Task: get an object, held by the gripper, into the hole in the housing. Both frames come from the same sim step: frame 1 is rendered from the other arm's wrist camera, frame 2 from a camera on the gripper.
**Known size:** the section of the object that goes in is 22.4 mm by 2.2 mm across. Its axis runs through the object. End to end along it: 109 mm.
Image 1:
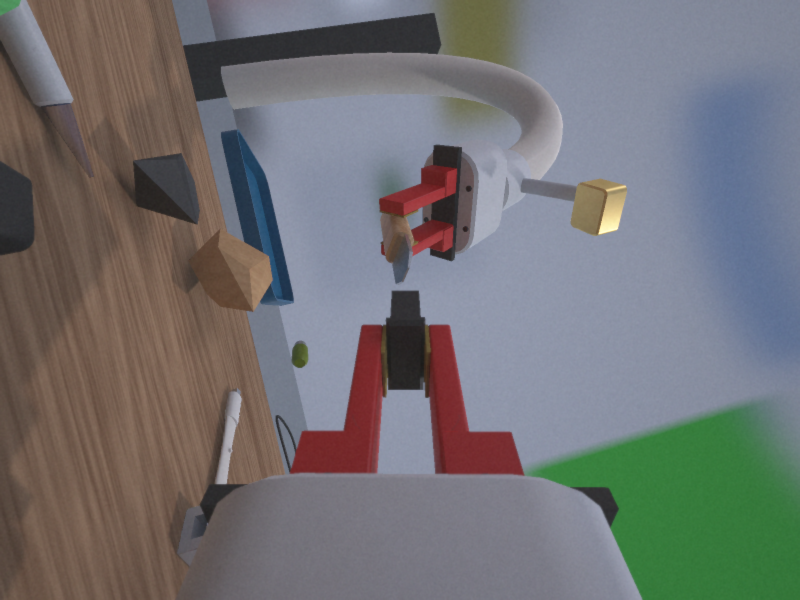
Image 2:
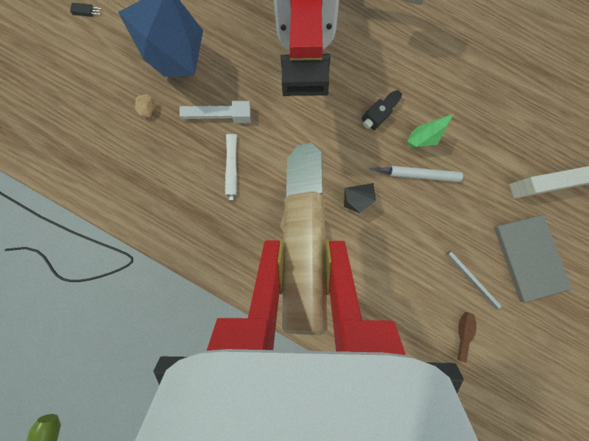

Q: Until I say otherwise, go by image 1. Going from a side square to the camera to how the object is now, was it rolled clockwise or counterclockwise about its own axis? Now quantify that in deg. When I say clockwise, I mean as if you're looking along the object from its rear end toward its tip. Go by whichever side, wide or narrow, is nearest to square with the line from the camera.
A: counterclockwise, 33°

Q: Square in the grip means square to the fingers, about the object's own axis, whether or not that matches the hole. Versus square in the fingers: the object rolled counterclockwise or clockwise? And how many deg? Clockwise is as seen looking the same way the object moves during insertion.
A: counterclockwise, 22°

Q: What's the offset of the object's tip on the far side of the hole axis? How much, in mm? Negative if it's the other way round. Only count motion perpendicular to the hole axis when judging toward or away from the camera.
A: 0.3

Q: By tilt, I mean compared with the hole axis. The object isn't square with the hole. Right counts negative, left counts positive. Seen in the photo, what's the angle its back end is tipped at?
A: 6°

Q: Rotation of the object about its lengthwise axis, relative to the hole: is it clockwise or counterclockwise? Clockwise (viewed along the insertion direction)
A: counterclockwise

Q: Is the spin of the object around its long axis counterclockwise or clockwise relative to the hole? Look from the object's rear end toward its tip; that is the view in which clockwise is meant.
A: counterclockwise

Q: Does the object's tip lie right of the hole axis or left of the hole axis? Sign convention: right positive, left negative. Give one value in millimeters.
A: 0.2

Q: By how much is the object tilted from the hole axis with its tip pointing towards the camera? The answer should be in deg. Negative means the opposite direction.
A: 0

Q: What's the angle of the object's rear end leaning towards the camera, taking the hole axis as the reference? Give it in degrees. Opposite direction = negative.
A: 0
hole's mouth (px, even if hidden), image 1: [405, 321]
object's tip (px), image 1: [405, 274]
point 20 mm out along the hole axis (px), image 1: [405, 299]
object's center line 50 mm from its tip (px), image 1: [397, 240]
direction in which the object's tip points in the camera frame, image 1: [0.08, 0.50, -0.86]
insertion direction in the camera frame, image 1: [-0.02, 0.50, -0.87]
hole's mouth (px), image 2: [305, 89]
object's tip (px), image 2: [304, 144]
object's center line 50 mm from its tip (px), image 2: [304, 221]
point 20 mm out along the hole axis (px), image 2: [305, 111]
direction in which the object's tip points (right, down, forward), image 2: [0.01, -0.95, 0.30]
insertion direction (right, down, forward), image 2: [0.03, -0.92, 0.40]
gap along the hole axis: 47.3 mm
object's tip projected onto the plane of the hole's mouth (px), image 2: [304, 88]
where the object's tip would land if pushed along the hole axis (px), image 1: [405, 322]

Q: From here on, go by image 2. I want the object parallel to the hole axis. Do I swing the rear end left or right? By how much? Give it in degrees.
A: 0°
